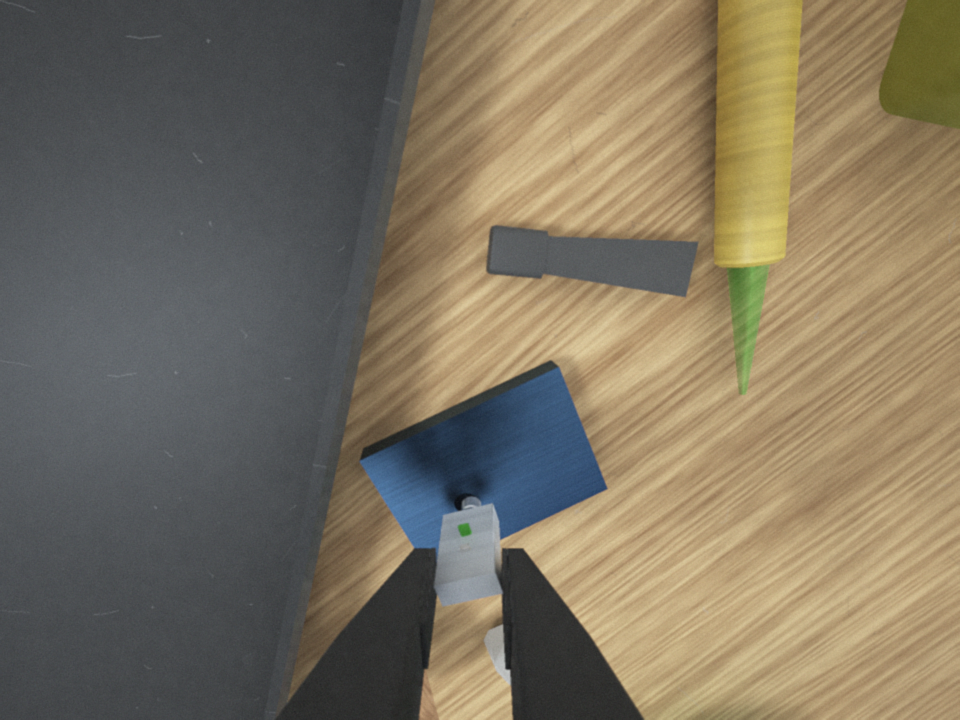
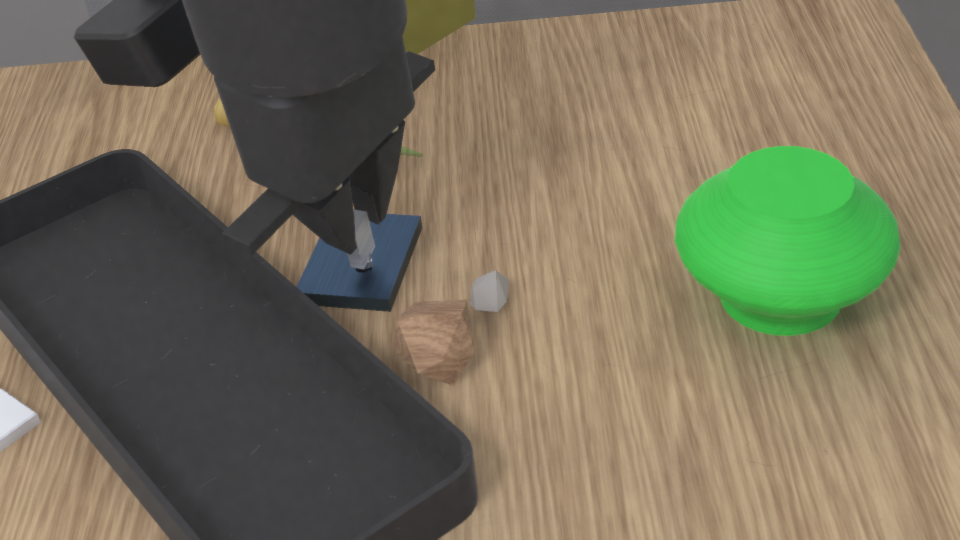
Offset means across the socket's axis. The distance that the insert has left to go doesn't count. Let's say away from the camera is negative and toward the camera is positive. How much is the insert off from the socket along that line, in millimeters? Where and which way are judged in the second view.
-1.0 mm
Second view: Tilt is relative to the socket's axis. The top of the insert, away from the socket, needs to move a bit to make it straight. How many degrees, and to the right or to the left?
3° to the right
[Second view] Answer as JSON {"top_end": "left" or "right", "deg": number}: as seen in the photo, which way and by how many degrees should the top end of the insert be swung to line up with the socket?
{"top_end": "right", "deg": 3}
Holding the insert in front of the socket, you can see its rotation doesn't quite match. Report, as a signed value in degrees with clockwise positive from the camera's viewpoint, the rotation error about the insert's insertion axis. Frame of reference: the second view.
+7 degrees
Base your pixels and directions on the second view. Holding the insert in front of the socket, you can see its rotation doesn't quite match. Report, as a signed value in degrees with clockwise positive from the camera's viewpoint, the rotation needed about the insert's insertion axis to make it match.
-7 degrees
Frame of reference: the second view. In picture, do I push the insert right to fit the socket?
No
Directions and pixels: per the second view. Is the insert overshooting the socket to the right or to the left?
right
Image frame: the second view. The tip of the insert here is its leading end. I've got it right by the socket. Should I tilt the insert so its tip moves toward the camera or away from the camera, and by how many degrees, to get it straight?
Tip toward the camera, 8°
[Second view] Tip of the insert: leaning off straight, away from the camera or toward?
Away
